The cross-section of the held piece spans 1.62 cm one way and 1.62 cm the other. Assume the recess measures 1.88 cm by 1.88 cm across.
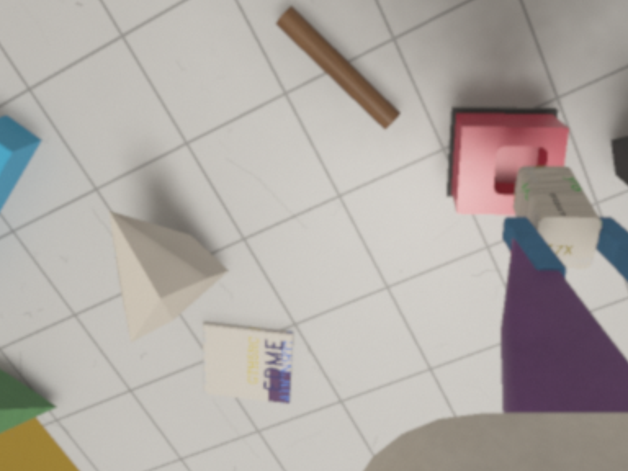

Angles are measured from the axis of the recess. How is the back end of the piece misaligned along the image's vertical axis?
Tilted down

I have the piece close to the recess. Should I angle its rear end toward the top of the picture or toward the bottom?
Top

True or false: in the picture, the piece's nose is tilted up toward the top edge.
True

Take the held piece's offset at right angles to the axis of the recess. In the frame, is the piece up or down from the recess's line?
It's up from the line in the frame.

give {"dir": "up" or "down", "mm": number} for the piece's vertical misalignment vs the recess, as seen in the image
{"dir": "up", "mm": 4.4}

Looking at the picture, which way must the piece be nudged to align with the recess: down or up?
Down
